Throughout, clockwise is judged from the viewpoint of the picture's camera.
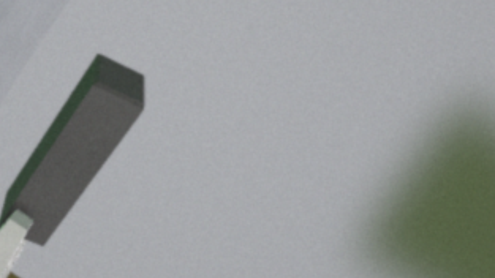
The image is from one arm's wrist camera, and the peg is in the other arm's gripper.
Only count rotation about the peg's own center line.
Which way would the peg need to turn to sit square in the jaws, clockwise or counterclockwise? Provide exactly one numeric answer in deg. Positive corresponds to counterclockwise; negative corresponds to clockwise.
-16
